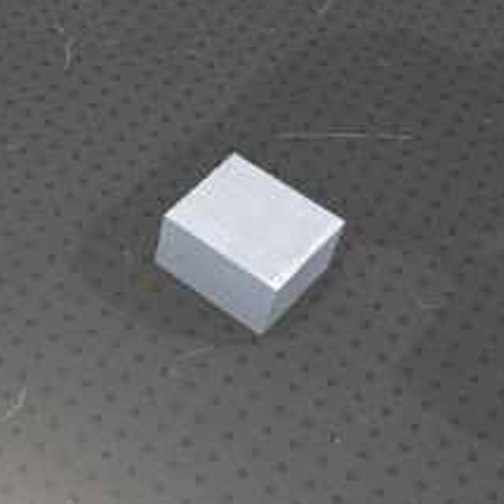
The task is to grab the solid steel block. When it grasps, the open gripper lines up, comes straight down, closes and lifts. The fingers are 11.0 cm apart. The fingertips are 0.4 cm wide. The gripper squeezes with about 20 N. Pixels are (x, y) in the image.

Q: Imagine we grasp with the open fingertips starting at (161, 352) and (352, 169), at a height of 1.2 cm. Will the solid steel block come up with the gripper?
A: Yes
